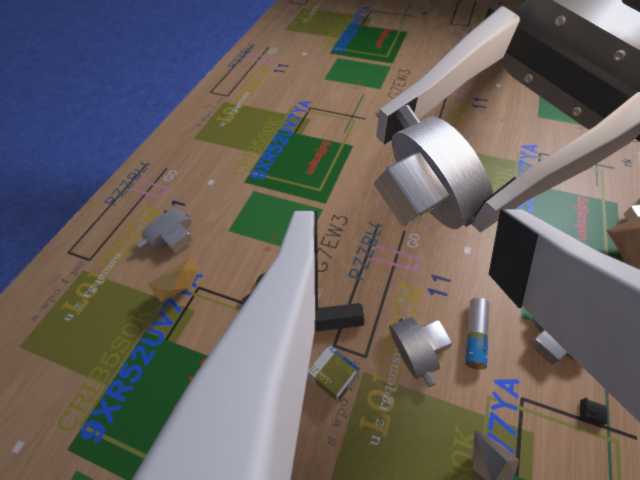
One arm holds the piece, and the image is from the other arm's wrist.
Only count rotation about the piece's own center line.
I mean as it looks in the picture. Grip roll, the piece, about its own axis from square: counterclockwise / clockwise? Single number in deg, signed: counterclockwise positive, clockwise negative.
-17
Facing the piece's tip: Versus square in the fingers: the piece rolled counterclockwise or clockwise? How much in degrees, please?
17° clockwise
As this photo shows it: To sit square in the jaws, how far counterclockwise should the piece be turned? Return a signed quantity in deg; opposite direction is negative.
17
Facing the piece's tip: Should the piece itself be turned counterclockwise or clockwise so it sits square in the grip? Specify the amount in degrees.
17° counterclockwise
